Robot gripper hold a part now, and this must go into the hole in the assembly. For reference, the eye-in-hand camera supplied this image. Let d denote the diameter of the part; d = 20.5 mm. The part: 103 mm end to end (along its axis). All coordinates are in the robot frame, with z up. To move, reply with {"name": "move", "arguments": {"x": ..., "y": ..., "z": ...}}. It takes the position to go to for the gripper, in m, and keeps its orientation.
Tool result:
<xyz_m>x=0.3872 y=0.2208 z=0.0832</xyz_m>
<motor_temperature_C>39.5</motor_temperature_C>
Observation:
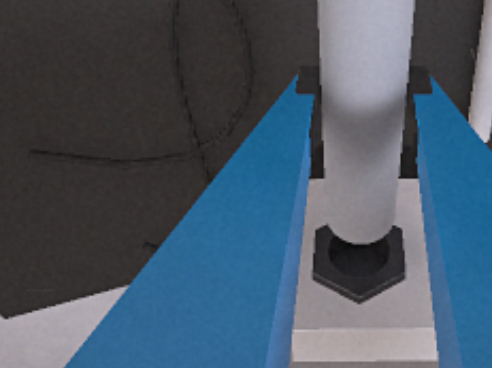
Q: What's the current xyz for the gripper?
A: x=0.3872 y=0.2208 z=0.0832
